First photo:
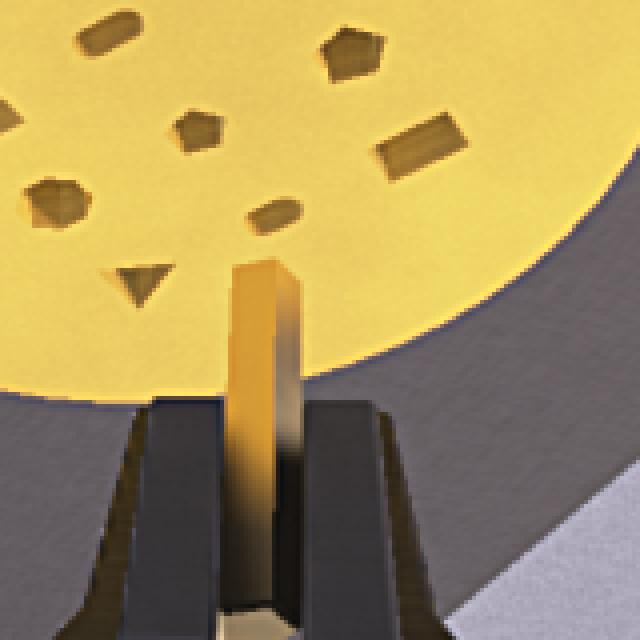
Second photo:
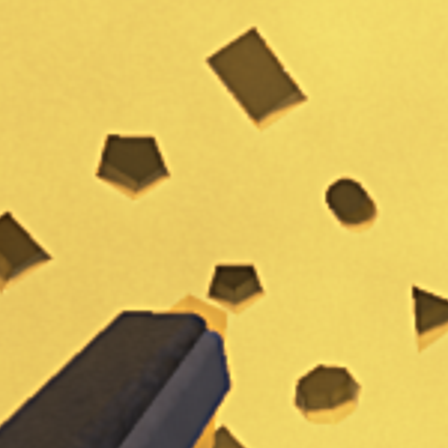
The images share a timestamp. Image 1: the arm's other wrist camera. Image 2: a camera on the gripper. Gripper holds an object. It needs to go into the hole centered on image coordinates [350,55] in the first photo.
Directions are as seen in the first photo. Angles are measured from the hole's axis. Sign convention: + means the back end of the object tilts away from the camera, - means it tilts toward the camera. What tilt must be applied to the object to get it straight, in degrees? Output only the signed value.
+8.0
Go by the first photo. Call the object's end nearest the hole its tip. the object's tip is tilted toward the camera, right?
no
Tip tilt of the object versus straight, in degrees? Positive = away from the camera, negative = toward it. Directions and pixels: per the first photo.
+8.0°
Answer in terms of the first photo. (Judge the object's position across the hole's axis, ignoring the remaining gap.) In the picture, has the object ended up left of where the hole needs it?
Yes
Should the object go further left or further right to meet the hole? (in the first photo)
right
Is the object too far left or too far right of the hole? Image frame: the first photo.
left
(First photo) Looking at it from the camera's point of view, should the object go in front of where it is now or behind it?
front
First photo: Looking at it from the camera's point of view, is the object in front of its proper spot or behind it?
behind
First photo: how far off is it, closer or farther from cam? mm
farther, 2.4 mm
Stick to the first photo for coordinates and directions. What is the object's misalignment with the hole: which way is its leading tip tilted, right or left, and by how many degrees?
Right, 8.5 degrees
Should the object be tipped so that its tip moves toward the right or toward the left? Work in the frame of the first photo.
Its tip should move toward the left.
